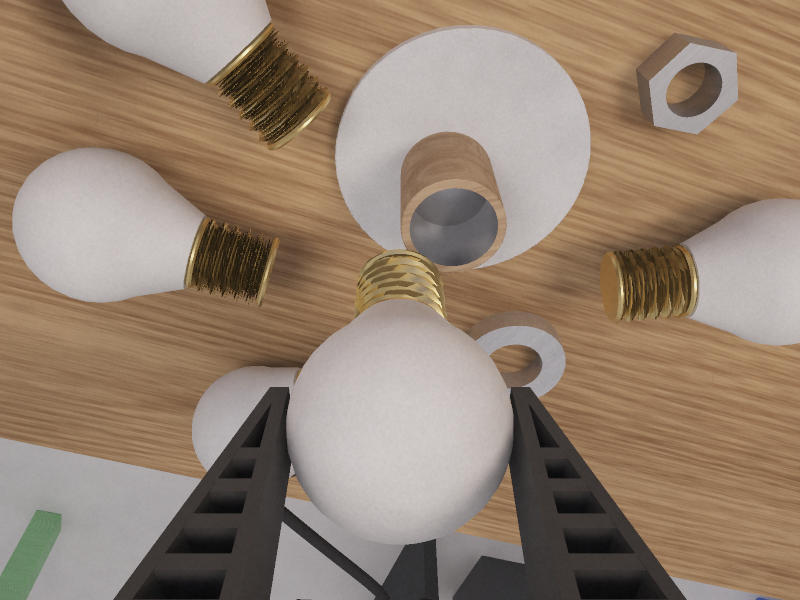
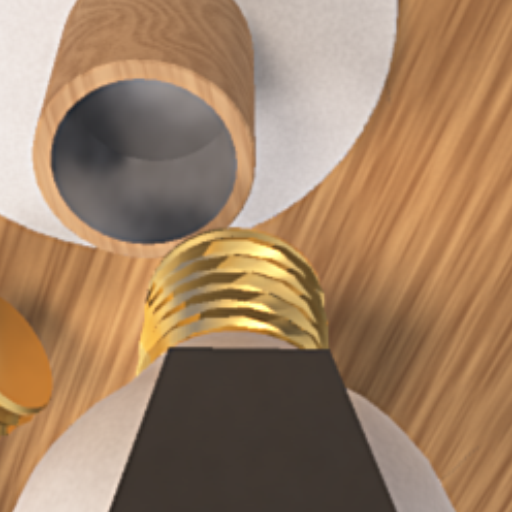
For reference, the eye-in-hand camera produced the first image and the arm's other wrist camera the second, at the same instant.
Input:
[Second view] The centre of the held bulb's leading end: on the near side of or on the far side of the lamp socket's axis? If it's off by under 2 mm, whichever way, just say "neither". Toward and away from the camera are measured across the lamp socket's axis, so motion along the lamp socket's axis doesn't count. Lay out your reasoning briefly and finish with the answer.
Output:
The second view: leading end at [234, 299], lamp socket at [144, 164]
The first view: leading end at [400, 284], lamp socket at [453, 228]
Let g be the gap along the axis, d the offset away from the second view's camera, and s the offset to the right in the second view
s ≈ 14.0 mm
In the second view it looks 17.3 mm out along the axis: 0.48 g + 0.88 d - 0.07 s = 17.3
In the first view it looks 13.8 mm out along the axis: 0.49 g - 0.2 d + 0.85 s = 13.8
Solving: g = 10.1 mm, d = 15.3 mm
Answer: far side
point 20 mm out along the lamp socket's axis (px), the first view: [458, 264]
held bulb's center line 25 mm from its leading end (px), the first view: [400, 336]
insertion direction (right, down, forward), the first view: [0.00, -0.58, 0.82]
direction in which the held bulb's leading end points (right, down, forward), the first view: [0.00, -0.58, 0.82]
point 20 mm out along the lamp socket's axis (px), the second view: [134, 238]
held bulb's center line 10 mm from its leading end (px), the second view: [234, 340]
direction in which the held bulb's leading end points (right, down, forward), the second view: [0.00, -0.58, 0.82]
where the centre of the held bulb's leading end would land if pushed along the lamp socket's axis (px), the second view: [234, 262]
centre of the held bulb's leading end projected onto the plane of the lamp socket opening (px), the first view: [400, 266]

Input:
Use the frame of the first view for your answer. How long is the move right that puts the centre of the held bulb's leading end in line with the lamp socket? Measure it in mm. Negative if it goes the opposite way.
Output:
17.1
